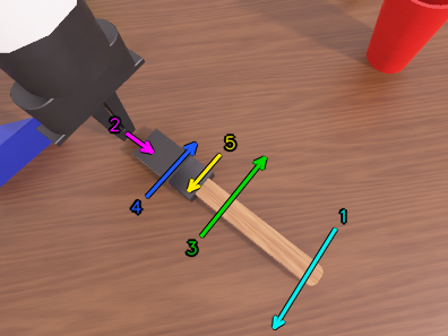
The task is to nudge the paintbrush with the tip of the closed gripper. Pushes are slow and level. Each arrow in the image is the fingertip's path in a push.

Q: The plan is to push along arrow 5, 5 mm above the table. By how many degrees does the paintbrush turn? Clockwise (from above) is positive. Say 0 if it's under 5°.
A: -17
